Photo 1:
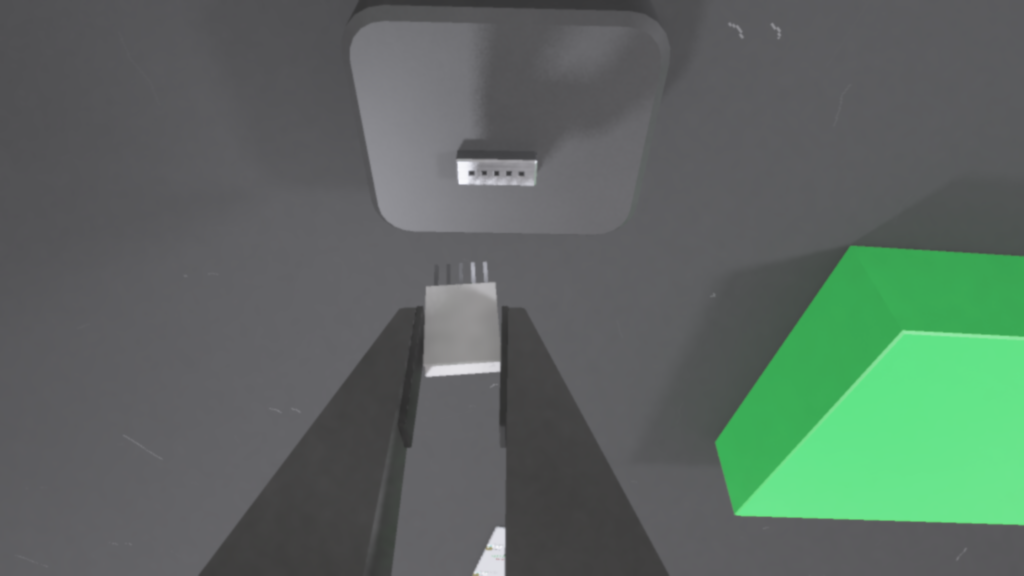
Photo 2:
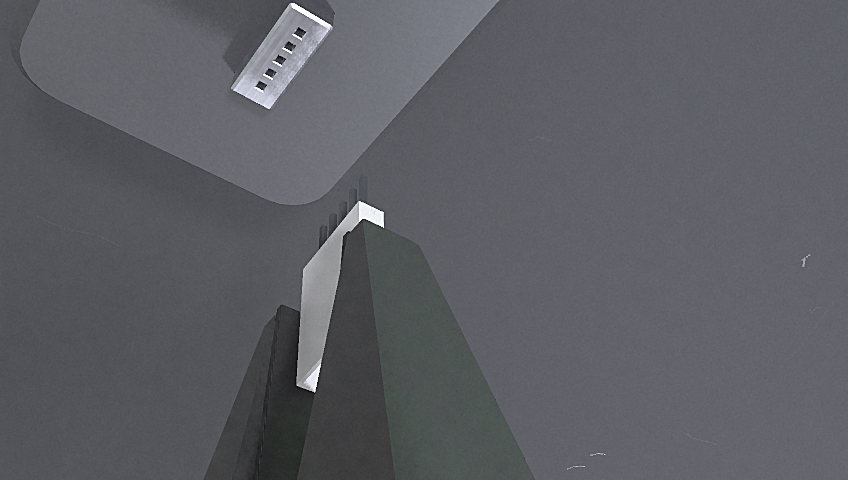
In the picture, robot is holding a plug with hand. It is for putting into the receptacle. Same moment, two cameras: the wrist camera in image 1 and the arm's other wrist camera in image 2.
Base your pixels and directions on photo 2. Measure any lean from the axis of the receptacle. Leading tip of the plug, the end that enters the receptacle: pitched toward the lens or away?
Away
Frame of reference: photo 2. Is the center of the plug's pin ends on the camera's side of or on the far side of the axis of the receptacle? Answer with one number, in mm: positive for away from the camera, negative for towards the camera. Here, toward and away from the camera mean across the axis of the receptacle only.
12.9
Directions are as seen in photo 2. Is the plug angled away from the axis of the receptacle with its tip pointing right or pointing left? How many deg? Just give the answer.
left, 2.3 degrees
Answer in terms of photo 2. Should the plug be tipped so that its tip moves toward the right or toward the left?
Its tip should move toward the right.
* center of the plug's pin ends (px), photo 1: x=460, y=264
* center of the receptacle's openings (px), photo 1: x=496, y=173
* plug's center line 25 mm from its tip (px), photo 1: x=463, y=361
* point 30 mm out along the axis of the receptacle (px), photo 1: x=492, y=278
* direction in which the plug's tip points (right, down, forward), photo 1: [-0.08, -0.73, 0.68]
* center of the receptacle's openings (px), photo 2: x=280, y=60
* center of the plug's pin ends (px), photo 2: x=342, y=202
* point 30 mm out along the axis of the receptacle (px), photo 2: x=249, y=226
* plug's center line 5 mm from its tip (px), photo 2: x=342, y=228
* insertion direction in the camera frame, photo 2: [0.00, -0.73, 0.69]
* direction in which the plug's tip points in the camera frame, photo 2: [-0.05, -0.68, 0.73]
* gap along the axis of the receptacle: 11.3 mm
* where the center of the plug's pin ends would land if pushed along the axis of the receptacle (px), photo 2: x=347, y=147
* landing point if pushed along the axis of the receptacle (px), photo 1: x=464, y=229
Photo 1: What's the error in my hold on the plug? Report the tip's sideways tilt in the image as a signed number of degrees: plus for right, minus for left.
-4.9°
